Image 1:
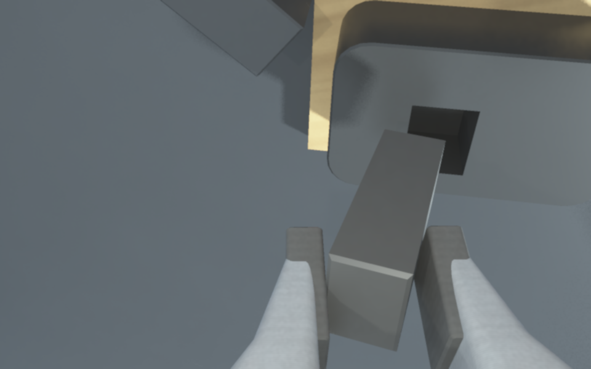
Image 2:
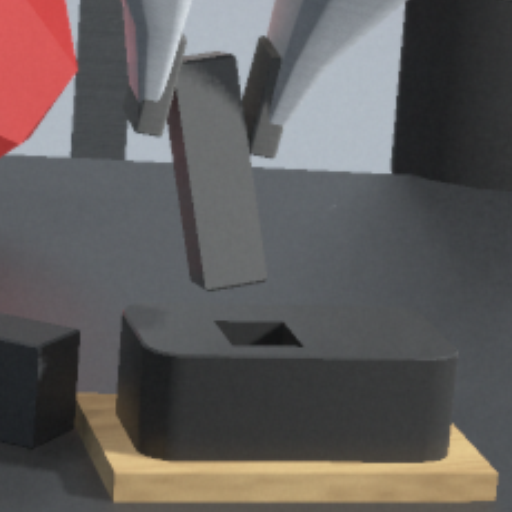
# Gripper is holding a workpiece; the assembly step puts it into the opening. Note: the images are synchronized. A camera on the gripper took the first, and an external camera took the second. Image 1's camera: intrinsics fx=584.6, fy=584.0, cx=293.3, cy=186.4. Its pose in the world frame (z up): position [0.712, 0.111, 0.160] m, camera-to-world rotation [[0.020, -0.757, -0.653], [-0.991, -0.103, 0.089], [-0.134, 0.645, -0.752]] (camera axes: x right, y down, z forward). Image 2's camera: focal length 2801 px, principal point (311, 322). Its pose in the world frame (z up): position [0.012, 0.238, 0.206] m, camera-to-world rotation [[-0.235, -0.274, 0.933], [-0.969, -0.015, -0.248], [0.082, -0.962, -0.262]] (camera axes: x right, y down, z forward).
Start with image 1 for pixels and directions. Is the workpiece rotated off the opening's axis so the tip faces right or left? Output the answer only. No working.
Right
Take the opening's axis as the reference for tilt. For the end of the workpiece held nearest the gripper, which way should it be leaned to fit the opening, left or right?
right
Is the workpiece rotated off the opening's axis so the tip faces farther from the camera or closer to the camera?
Farther
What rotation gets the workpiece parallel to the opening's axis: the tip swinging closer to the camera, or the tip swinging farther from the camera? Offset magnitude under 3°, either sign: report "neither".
Closer
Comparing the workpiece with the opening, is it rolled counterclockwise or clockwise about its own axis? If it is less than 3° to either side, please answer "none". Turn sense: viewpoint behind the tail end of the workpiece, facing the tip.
none
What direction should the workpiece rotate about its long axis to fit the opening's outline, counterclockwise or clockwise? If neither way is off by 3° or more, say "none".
none
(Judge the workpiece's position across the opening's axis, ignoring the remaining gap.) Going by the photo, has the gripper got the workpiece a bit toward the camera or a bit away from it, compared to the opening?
A bit toward the camera, 1.8 mm.
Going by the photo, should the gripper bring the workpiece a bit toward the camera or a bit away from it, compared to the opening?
A bit away from the camera, 1.8 mm.
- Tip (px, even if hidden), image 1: (409, 166)
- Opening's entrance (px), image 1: (438, 141)
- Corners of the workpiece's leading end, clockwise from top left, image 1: (387, 131), (442, 141), (429, 200), (378, 189)
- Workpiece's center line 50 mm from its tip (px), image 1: (366, 297)
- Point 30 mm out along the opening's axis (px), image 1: (445, 220)
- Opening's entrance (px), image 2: (258, 333)
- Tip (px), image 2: (229, 282)
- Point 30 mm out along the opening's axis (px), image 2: (268, 208)
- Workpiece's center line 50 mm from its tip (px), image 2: (197, 67)
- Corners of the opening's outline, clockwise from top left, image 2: (213, 320), (283, 321), (303, 346), (232, 345)
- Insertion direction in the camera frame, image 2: [-0.08, 0.96, 0.26]
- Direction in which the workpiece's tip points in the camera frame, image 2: [0.14, 0.98, 0.16]
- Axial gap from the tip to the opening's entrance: 12.0 mm
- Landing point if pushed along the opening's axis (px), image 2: (225, 333)
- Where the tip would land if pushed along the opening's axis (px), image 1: (408, 138)
